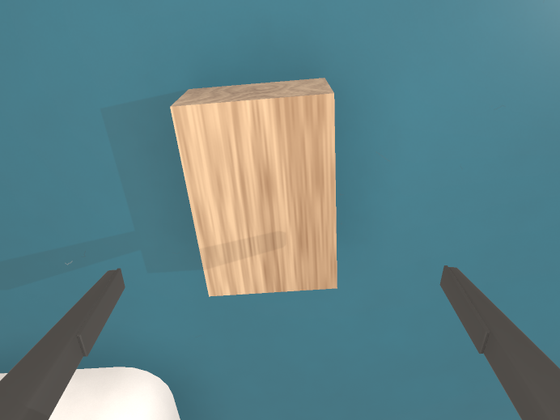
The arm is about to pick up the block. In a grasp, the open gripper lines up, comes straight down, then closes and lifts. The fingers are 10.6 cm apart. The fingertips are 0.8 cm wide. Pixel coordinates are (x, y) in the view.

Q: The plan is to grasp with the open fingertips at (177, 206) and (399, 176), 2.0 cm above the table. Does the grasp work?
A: Yes
